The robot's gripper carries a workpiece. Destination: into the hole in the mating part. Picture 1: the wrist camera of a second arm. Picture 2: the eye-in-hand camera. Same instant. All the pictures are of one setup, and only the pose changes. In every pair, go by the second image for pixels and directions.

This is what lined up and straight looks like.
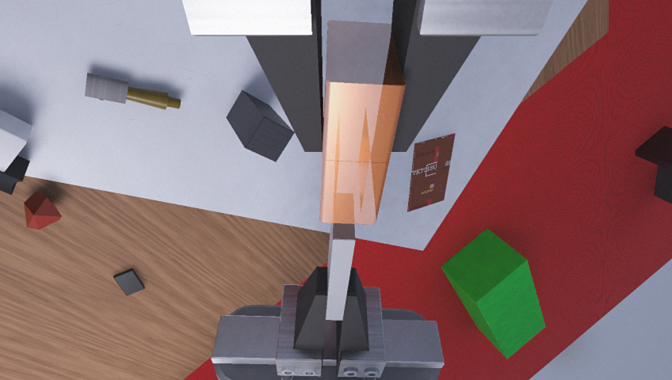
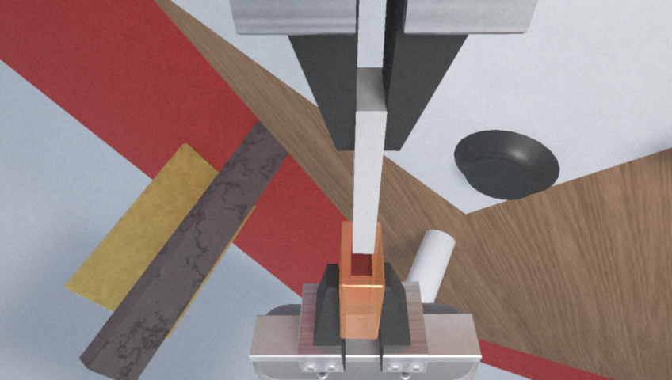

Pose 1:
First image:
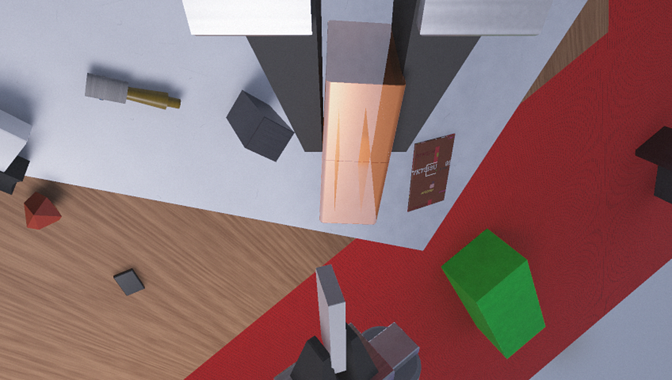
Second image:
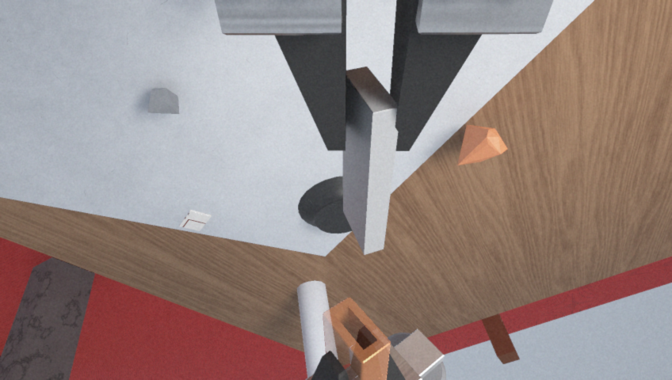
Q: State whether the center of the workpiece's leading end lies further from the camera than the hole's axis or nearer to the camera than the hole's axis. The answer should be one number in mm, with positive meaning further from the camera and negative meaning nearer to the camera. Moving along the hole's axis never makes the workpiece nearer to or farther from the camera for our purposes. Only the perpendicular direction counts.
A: 1
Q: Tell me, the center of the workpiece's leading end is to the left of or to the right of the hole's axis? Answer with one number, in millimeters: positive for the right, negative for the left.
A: 2
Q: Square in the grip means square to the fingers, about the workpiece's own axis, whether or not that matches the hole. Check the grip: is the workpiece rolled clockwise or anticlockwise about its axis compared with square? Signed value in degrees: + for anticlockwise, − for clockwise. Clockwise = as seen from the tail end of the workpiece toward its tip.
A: 21
